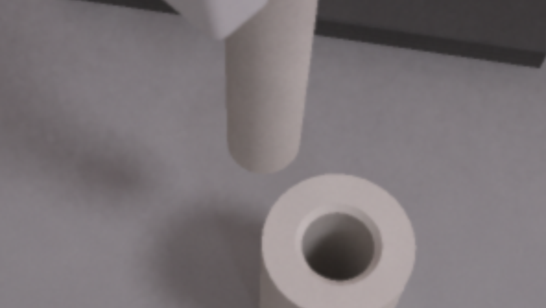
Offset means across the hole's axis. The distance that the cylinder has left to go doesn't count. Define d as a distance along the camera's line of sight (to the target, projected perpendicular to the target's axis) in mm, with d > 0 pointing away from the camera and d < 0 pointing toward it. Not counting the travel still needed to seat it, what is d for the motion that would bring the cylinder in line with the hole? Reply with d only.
-15
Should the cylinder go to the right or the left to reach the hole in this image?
The right
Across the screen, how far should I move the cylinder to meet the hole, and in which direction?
16 mm to the right
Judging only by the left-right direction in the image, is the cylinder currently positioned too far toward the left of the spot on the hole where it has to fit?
Yes
